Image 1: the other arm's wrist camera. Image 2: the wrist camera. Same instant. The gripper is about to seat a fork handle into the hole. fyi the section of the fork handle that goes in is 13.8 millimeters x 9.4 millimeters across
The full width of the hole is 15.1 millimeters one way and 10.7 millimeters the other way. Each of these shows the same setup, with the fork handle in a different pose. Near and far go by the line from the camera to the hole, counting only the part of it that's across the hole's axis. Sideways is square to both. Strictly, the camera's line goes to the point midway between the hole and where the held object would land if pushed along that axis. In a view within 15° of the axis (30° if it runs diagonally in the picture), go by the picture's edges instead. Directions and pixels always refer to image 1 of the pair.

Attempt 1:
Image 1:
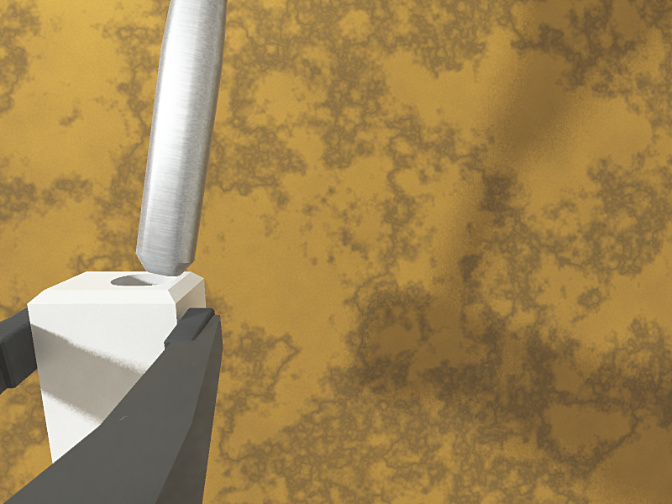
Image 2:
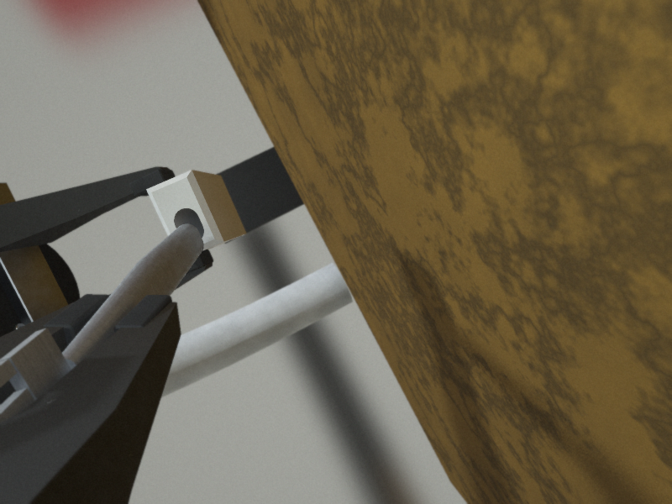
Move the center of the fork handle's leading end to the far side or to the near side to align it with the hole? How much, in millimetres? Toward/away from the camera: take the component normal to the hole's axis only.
Far side, 2 mm

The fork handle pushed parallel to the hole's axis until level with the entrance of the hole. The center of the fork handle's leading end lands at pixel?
x=164, y=279

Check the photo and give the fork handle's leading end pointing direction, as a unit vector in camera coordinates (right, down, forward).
[-0.19, 0.97, 0.14]

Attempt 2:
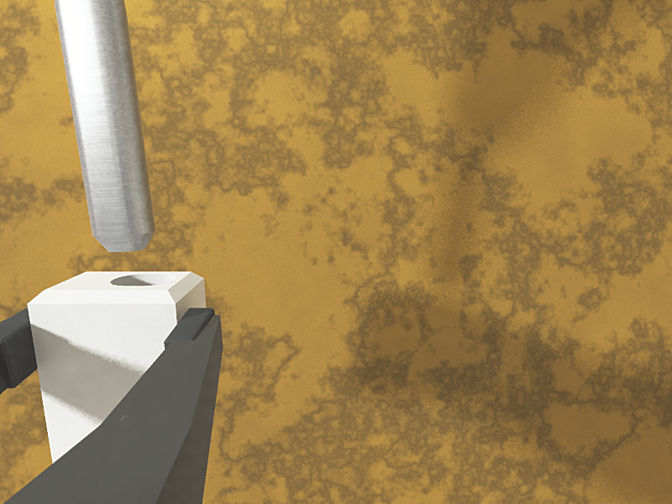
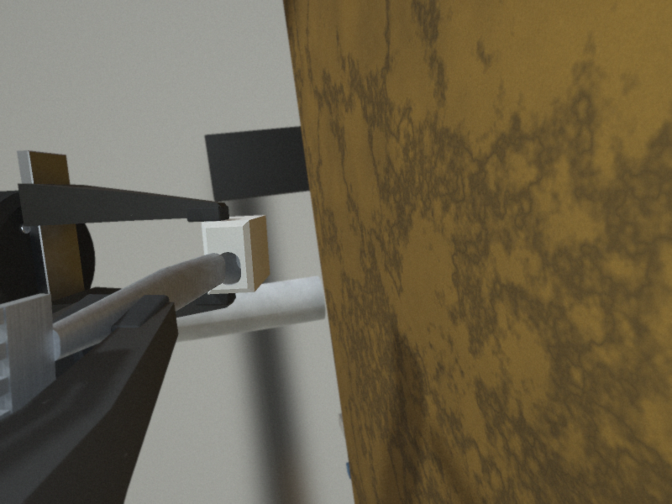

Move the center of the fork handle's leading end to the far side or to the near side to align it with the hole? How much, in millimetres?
Far side, 2 mm

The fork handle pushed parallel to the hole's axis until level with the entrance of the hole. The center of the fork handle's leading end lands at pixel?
x=130, y=282

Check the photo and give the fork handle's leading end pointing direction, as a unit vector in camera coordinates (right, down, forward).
[0.04, 0.98, 0.20]

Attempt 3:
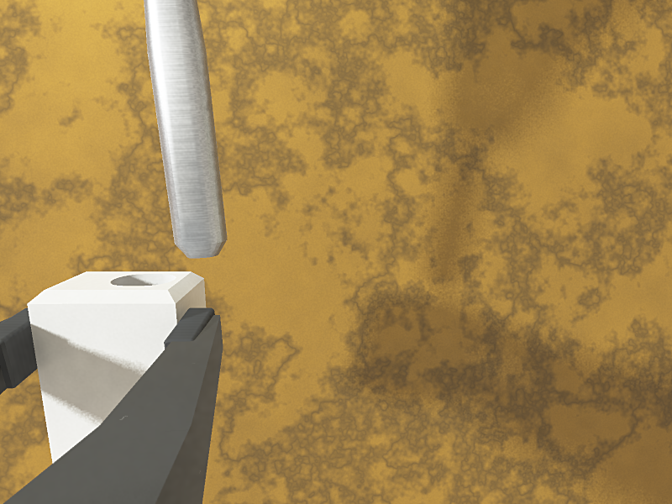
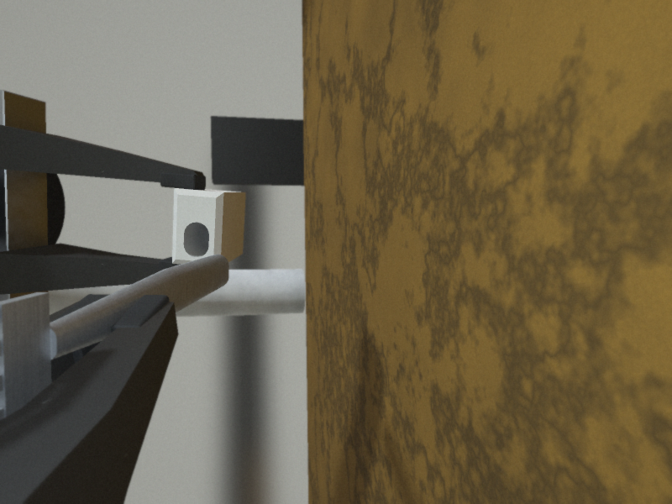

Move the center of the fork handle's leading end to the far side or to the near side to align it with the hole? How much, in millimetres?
Near side, 7 mm

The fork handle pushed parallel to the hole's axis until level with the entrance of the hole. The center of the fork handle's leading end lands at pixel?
x=204, y=267

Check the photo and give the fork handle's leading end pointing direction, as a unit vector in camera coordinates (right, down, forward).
[0.05, 0.97, 0.23]

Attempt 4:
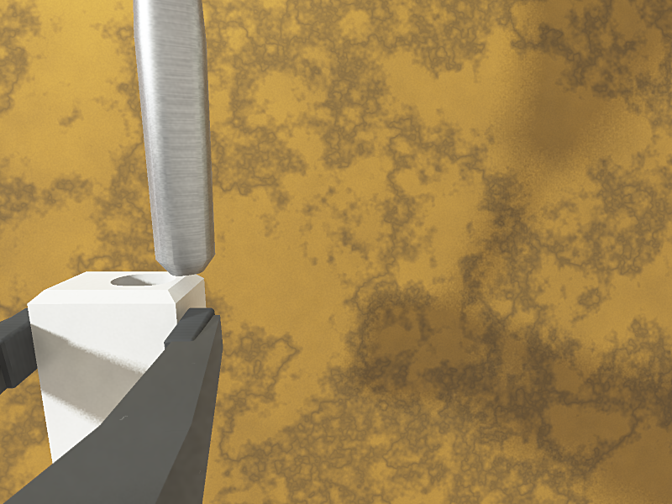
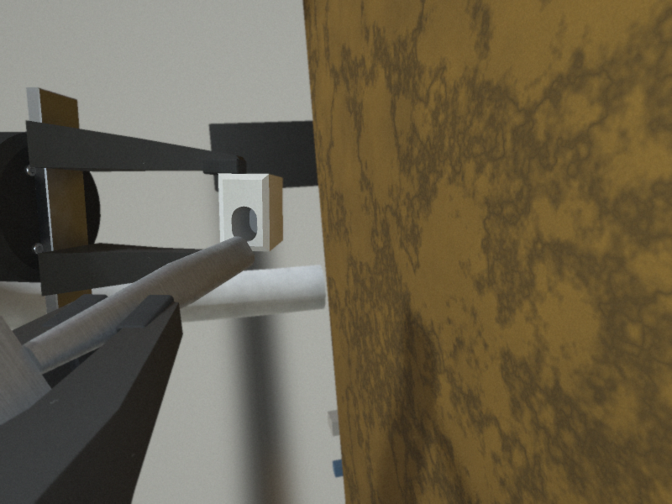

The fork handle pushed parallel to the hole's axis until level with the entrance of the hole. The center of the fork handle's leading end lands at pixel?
x=187, y=279

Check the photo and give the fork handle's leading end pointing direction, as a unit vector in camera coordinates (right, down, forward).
[-0.07, 0.93, 0.35]
